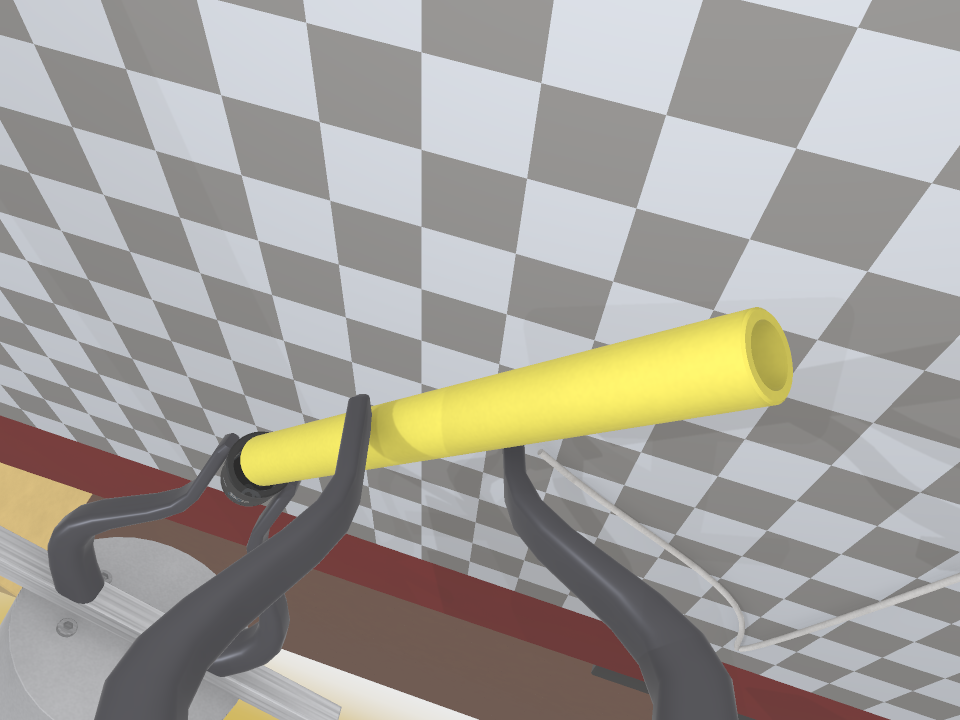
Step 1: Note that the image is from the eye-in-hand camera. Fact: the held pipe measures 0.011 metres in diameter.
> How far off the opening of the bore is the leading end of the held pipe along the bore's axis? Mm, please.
Unclear from nearly end-on: probably 0 to 15 mm. A side view would help.
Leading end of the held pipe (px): [264, 460]

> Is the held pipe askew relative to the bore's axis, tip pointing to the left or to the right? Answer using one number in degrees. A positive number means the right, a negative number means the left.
-22
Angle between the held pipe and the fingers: 65 deg
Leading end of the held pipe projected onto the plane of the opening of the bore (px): [261, 464]

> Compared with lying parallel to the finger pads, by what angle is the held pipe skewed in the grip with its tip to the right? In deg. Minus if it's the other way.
-43
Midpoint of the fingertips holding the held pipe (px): [436, 405]
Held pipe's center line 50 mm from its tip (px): [404, 431]
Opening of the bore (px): [261, 464]
